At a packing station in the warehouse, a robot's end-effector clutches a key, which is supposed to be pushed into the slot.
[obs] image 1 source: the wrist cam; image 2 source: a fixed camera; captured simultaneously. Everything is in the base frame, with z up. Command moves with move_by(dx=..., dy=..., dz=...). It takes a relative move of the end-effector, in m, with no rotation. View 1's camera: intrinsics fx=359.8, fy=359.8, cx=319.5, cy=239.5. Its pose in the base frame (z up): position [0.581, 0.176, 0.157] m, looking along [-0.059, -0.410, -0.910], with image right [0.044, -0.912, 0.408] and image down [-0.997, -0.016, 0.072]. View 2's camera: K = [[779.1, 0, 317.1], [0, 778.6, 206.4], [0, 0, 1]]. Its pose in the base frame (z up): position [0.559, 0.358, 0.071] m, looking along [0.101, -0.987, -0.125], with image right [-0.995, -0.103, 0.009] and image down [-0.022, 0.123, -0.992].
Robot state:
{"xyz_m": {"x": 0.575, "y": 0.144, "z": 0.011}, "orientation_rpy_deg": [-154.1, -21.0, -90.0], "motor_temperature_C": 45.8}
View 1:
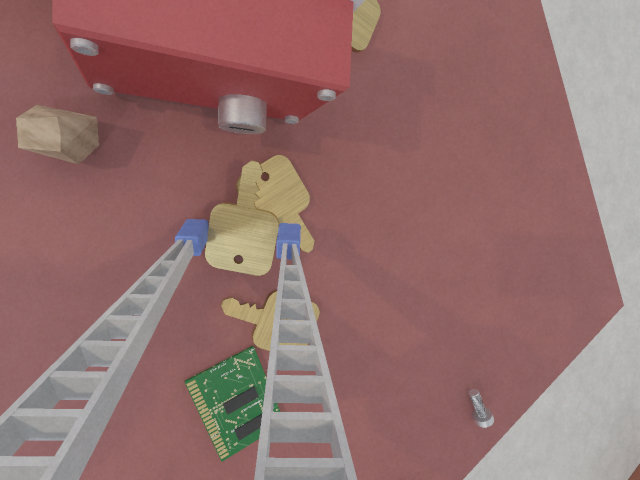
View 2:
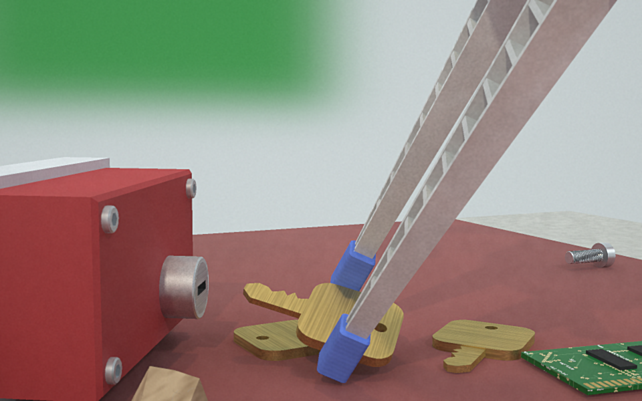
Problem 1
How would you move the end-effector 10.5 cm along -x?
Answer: move_by(dx=-0.105, dy=0.000, dz=0.000)
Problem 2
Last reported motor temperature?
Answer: 45.8 C
